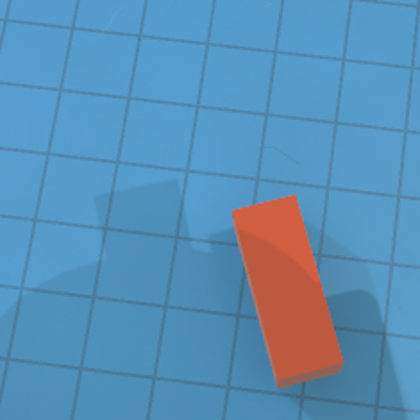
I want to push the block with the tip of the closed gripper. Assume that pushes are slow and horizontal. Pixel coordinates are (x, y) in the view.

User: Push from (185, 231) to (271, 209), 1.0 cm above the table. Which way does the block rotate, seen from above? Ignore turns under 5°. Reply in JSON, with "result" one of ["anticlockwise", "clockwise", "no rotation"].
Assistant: {"result": "clockwise"}
